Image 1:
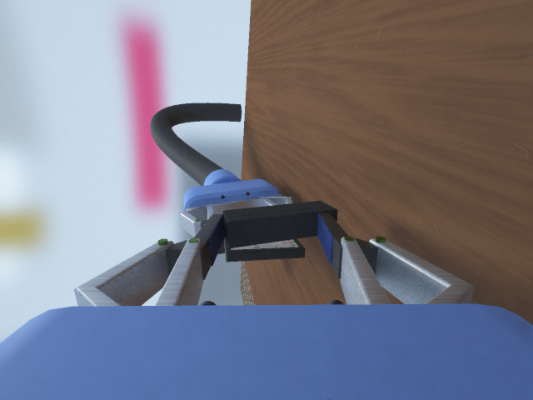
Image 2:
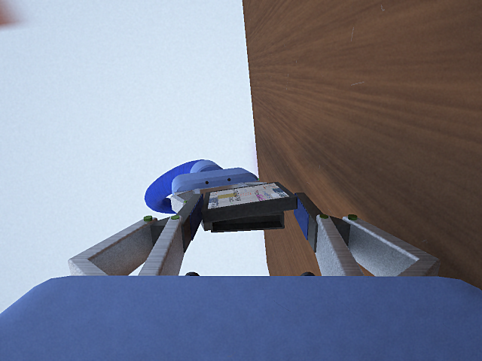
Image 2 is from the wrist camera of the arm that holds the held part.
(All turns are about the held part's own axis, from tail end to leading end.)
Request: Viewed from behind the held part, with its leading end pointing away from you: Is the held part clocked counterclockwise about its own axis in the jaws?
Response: yes
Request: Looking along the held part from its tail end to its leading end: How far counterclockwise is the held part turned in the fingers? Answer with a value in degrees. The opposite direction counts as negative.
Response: 7
